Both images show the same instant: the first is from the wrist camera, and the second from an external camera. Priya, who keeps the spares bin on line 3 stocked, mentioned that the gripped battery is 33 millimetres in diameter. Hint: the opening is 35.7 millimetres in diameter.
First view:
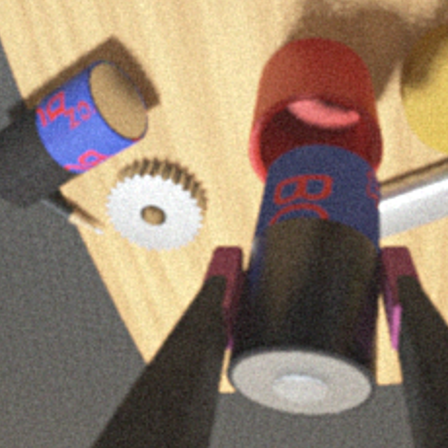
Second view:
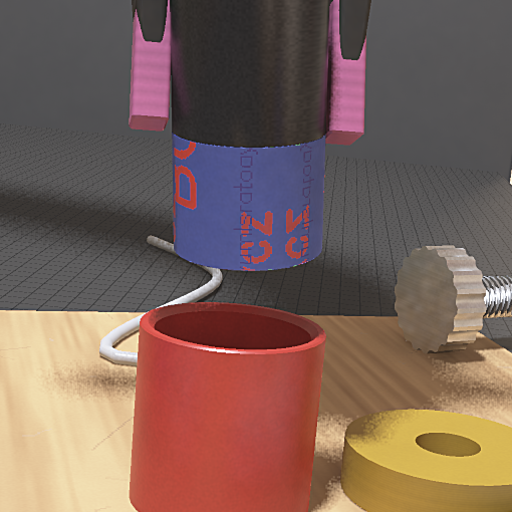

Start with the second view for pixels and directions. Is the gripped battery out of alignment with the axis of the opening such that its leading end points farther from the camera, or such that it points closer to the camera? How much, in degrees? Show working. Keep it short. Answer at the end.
If it were straight, the gripped battery would be seen about 79° from end-on
It's seen about 72° from end-on
Its back end leans 79 - 72 = 7° closer to the camera, so its leading end points farther from the camera
Final answer: 7° farther

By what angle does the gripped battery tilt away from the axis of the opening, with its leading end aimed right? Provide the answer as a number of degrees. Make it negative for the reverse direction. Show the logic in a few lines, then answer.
Leading end at (248,248)
50 mm back along its center line: (249,17)
If it were straight, that would be at (267,17)
The difference has a component of 17.2 px left
At about 4.78 px/mm, that's 17.2 / 4.78 = 3.6 mm
Its back end leans asin(3.6 / 50) = 4° that way, so its leading end points right
Final answer: +4
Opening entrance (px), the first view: (316,152)
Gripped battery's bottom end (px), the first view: (322,189)
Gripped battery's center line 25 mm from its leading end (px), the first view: (315,257)
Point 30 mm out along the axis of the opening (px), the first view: (316,215)
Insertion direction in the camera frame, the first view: [0.00, -0.65, 0.76]
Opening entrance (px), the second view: (233,325)
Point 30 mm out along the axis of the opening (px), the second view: (244,193)
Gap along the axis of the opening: 18.0 mm
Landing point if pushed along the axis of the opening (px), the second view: (241,326)
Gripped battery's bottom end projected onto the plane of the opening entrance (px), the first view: (321,153)
